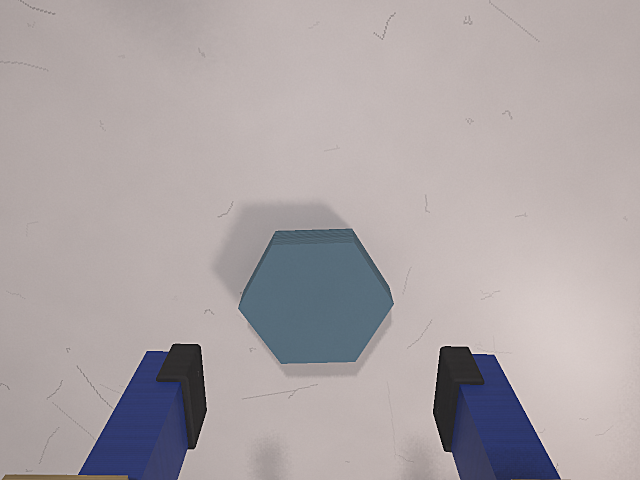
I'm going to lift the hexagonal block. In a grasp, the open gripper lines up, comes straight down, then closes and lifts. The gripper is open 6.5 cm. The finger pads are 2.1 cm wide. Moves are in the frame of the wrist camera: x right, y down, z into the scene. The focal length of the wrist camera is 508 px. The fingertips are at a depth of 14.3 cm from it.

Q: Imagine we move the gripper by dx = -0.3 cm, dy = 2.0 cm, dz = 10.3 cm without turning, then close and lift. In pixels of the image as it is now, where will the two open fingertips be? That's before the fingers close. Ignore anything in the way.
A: (246, 360) and (380, 362)

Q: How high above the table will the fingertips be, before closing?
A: 2.1 cm

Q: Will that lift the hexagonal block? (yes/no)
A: no

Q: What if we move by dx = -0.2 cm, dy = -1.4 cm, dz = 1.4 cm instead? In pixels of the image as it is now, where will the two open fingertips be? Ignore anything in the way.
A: (209, 321) and (420, 323)

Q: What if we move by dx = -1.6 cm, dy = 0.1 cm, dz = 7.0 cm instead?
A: (205, 334) and (360, 336)
